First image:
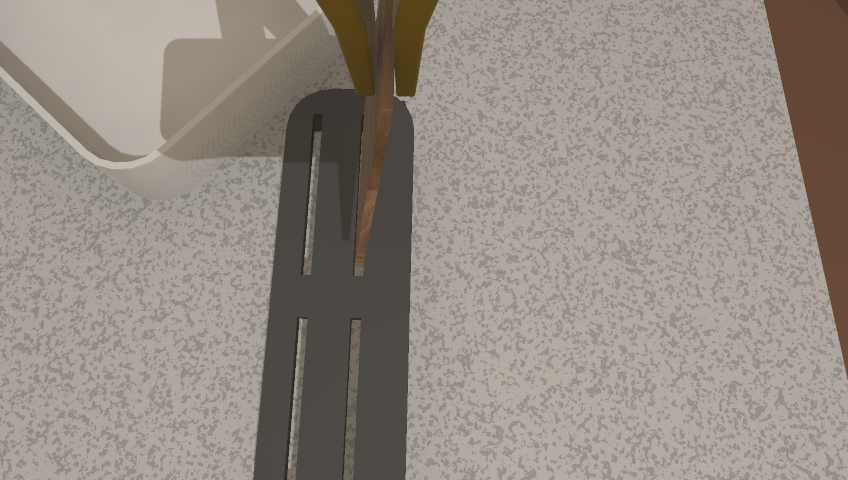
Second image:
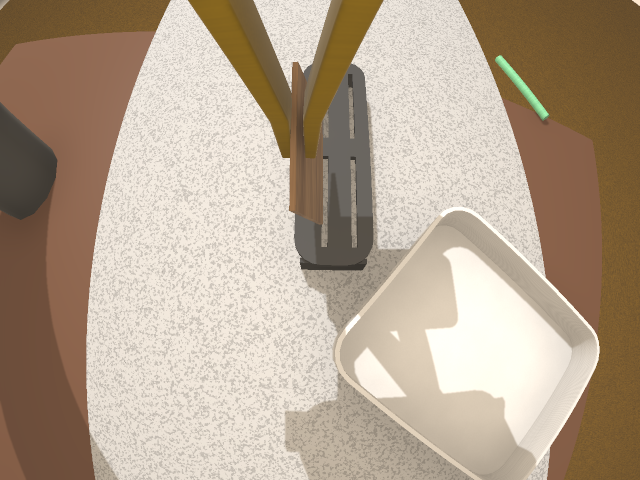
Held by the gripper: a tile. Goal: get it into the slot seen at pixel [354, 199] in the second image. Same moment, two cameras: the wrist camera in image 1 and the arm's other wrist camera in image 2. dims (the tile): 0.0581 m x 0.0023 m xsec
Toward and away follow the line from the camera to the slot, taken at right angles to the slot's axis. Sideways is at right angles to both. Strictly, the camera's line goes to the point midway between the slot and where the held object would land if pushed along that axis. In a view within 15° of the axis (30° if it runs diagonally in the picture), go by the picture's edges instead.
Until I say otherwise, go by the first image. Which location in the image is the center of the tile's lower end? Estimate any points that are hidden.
[363, 181]
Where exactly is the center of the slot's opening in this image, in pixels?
[312, 191]
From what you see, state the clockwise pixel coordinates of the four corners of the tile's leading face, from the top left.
[364, 109], [371, 110], [362, 266], [354, 265]
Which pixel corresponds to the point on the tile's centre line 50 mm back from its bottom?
[383, 51]
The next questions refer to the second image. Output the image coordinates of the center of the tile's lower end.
[320, 170]
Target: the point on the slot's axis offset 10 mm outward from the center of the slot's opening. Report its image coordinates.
[355, 192]
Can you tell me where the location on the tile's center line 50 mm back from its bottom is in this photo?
[300, 140]
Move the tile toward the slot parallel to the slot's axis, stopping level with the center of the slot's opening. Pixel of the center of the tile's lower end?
[320, 189]
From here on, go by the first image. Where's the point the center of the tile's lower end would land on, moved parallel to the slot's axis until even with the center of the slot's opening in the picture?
[370, 208]
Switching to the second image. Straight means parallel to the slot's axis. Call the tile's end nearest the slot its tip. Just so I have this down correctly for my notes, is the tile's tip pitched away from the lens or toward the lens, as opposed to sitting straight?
Away
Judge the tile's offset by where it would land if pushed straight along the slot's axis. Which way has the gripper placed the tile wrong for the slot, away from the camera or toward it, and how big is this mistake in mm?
Away from the camera, 3.2 mm.
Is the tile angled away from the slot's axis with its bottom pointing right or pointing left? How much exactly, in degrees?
right, 7°
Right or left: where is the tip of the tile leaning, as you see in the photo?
right
